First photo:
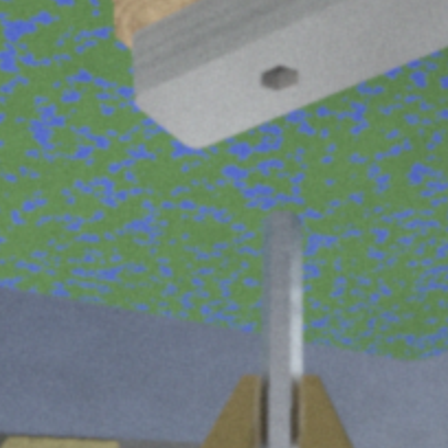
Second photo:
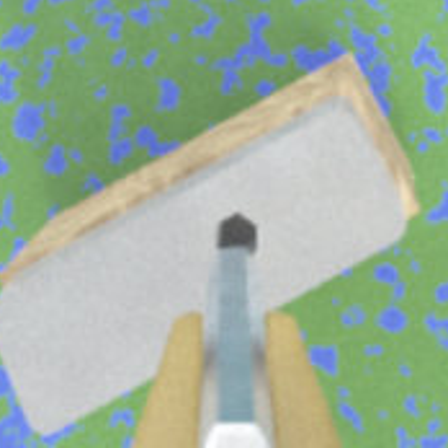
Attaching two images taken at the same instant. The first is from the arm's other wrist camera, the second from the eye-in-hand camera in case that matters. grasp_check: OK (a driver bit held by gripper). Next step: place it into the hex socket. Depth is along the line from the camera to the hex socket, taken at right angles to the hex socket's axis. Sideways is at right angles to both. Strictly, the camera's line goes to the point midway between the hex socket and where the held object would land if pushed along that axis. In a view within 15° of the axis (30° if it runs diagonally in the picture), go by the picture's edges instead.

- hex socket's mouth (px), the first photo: (279, 79)
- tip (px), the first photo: (282, 217)
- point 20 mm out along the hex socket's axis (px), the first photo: (291, 178)
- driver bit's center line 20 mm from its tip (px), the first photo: (281, 328)
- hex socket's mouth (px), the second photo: (236, 238)
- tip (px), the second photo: (233, 270)
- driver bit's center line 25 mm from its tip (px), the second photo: (234, 337)
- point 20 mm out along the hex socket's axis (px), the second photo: (221, 280)
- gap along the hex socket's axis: 25.6 mm
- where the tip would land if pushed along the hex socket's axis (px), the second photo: (250, 217)
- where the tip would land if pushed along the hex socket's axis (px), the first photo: (267, 90)
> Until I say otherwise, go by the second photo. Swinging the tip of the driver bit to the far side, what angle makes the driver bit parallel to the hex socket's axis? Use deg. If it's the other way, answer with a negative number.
-4
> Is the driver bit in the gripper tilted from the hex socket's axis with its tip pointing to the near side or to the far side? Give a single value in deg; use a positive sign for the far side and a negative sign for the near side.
4
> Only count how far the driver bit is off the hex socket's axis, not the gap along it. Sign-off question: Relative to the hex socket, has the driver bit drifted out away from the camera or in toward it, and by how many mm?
In toward the camera, 3.5 mm
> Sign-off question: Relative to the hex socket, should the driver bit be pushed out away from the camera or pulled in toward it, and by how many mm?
Out away from the camera, 3.5 mm
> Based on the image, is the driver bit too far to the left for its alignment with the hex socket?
No
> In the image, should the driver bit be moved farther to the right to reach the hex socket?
No
